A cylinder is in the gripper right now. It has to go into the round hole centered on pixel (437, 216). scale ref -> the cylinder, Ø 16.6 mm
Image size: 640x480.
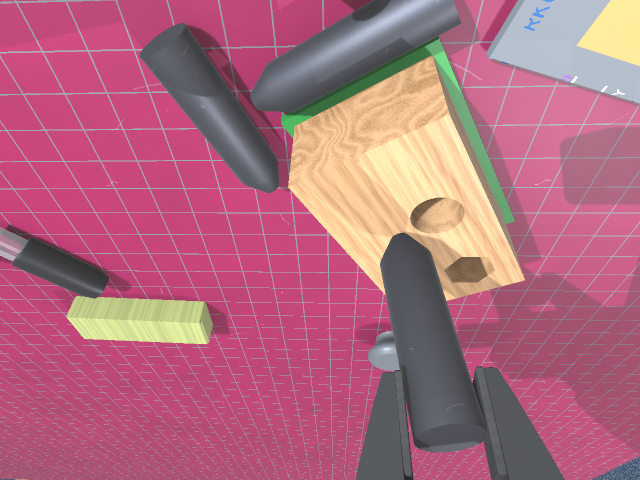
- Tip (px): (400, 240)
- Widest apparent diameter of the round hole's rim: 55 px
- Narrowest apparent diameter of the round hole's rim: 35 px
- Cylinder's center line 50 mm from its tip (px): (435, 380)
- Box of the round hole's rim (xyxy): [410, 197, 464, 233]
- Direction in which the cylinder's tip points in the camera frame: [-0.03, -0.69, 0.72]
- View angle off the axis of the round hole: 48°
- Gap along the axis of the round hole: 3 mm
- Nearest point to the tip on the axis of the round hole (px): (438, 222)
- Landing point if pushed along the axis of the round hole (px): (399, 234)
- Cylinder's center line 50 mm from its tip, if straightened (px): (418, 388)

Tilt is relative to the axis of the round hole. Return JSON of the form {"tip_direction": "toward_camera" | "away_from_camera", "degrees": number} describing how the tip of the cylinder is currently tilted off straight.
{"tip_direction": "away_from_camera", "degrees": 4}

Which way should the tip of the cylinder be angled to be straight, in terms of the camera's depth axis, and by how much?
Toward the camera, 4°

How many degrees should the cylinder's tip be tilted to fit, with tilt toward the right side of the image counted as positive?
5°

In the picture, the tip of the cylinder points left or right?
left

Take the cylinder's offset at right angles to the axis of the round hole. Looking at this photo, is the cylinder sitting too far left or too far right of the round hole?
It's sitting too far left.

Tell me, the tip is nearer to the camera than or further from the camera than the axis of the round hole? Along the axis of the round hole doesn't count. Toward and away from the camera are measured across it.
Further
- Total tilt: 7°
